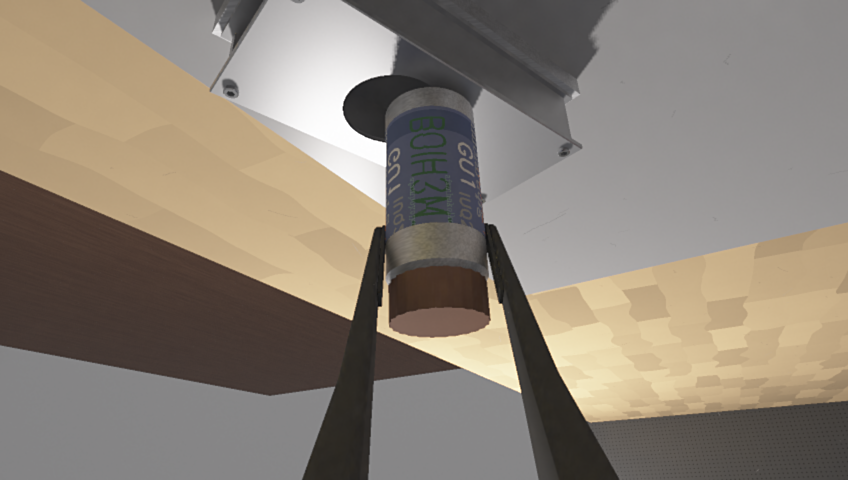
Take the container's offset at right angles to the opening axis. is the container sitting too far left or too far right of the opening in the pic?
too far right
